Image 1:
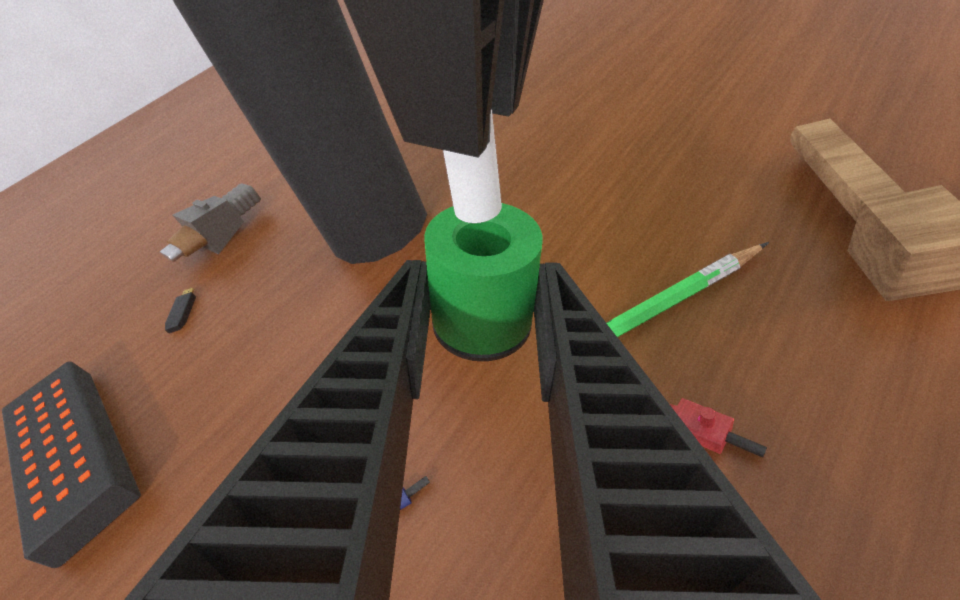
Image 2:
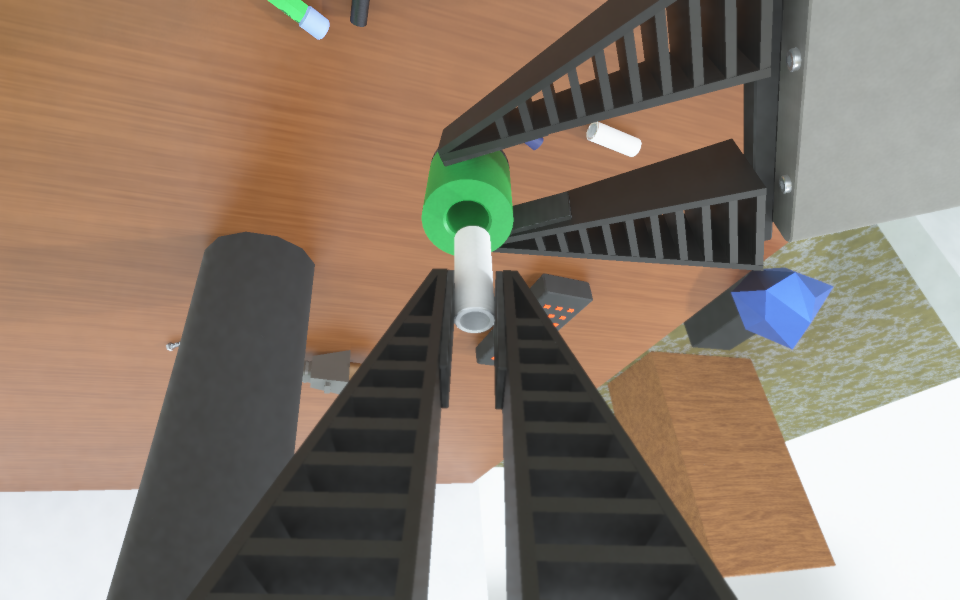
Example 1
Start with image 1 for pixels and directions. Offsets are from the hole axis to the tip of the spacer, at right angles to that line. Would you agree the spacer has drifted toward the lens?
Yes

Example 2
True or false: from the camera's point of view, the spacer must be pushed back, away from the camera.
True

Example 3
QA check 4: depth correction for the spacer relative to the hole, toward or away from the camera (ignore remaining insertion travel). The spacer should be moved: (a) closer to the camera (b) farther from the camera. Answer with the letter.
b

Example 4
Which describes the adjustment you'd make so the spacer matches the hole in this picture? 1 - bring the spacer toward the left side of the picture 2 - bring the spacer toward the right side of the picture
2

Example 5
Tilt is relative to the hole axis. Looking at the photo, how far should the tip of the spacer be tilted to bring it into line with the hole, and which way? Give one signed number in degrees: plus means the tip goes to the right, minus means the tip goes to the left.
-7°
